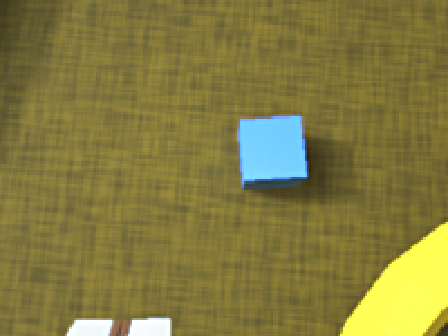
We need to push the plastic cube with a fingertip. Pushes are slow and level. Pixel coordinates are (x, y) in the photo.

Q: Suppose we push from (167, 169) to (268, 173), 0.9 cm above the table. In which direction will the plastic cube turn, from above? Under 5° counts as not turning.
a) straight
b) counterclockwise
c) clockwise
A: b
